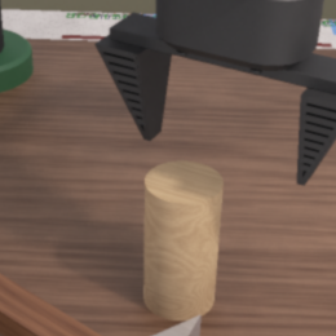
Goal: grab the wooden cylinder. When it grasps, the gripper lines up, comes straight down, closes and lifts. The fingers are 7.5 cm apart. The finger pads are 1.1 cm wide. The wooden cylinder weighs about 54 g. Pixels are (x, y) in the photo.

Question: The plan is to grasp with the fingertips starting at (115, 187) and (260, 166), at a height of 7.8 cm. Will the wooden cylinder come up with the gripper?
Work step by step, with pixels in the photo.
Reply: Way in: clear.
Between the pads: nothing. They close 0.3 cm short of it.
Answer: No
